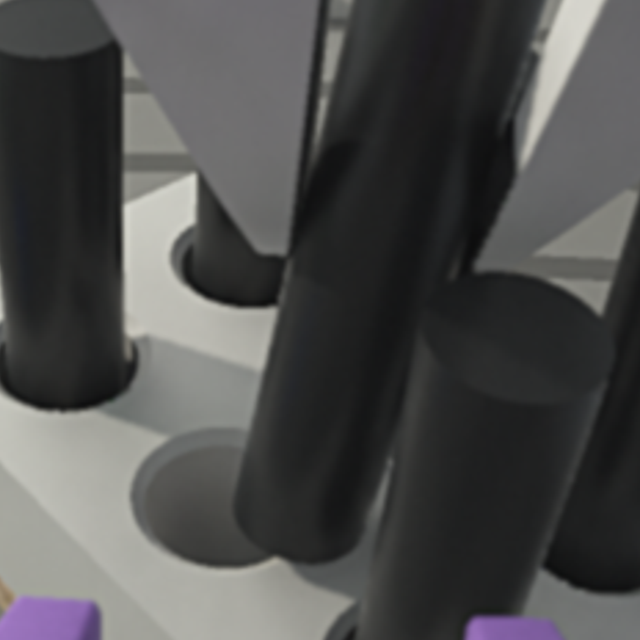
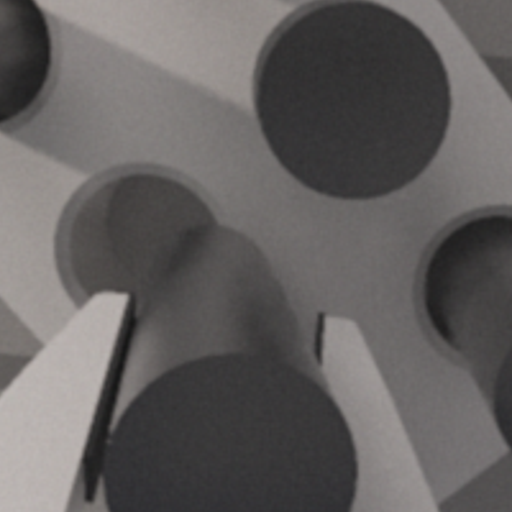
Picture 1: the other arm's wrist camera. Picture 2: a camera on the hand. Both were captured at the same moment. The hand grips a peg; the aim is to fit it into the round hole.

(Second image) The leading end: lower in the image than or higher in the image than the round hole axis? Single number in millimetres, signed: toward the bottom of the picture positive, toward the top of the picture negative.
5
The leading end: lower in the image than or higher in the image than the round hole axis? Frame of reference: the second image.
Lower
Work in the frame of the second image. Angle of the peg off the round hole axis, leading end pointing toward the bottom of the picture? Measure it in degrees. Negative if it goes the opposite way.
1
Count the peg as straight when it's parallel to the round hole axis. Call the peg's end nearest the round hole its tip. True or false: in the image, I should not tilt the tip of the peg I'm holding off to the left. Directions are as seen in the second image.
True
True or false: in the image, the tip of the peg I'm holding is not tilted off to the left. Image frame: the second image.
False
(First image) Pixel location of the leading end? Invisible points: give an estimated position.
(299, 511)
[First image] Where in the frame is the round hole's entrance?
(225, 496)
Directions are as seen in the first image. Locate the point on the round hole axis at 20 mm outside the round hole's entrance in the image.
(231, 399)
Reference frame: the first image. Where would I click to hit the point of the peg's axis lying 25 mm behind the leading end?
(337, 384)
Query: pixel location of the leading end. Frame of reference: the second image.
(211, 287)
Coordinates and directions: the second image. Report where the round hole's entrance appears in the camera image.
(145, 252)
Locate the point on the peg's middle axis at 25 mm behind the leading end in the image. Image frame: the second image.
(214, 316)
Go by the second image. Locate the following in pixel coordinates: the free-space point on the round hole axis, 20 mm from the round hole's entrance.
(123, 275)
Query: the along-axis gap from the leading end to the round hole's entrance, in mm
2 mm
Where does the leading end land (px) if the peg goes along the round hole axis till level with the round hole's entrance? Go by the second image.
(212, 284)
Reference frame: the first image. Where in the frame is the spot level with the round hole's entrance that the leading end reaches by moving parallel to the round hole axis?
(298, 521)
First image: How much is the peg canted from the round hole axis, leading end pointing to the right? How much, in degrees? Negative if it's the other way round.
-6
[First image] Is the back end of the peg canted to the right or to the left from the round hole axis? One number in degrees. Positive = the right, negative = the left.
6
